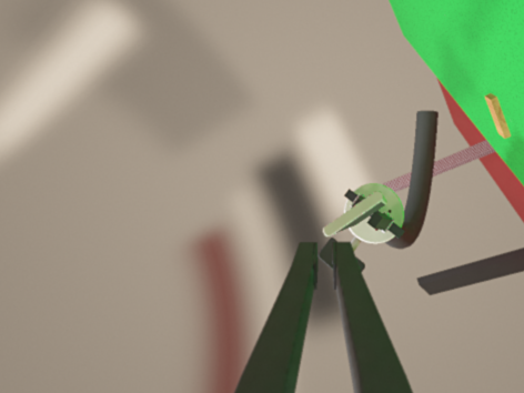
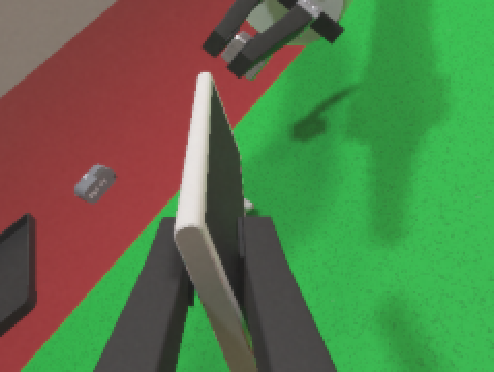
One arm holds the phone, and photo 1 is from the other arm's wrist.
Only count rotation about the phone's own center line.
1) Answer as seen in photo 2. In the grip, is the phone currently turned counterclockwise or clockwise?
counterclockwise

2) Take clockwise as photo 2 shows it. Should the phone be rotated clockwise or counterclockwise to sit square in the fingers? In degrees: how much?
clockwise, 18°
